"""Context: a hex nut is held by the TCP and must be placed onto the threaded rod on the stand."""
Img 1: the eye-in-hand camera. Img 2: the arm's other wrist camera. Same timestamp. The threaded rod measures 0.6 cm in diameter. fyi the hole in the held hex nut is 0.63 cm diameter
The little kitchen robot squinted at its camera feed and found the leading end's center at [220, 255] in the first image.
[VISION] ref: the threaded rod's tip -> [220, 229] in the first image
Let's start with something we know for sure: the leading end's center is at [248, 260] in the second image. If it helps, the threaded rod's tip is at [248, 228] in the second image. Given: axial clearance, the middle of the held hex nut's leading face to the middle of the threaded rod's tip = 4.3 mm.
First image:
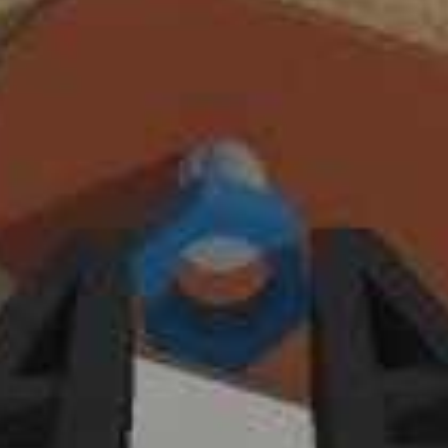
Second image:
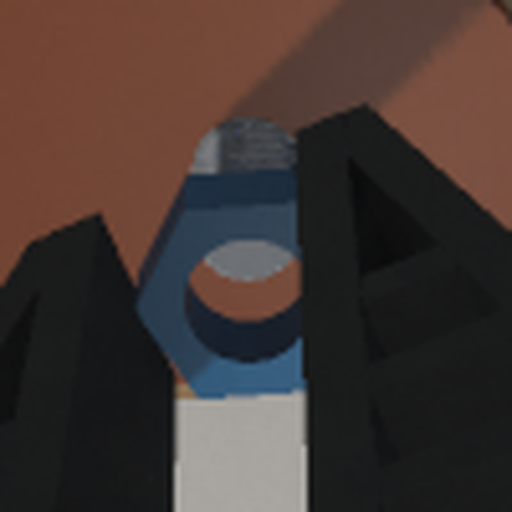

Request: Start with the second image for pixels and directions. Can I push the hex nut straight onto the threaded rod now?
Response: Yes. It's lined up and straight, so slide it straight on.
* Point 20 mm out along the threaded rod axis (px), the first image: [221, 362]
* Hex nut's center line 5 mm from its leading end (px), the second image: [249, 300]
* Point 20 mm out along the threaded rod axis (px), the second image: [250, 397]
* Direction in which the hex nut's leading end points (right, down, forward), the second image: [-0.02, -0.16, 0.99]
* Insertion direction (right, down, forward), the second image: [-0.03, -0.16, 0.99]
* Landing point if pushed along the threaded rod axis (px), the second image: [248, 228]
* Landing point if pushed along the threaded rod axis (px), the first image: [220, 230]
